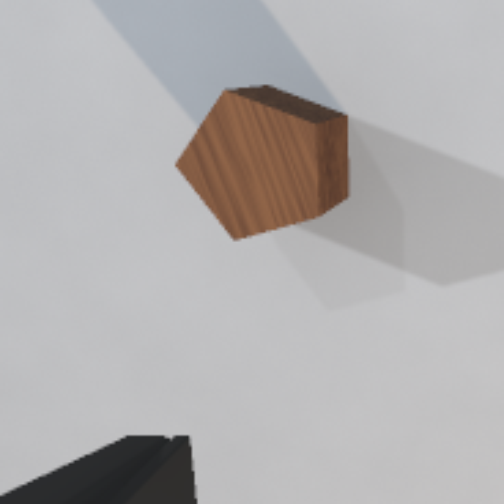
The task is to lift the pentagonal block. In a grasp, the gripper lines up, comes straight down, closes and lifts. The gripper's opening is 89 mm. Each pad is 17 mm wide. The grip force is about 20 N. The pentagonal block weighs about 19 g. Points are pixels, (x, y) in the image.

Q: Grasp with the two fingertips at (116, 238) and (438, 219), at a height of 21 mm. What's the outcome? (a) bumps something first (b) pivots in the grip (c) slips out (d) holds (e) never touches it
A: d
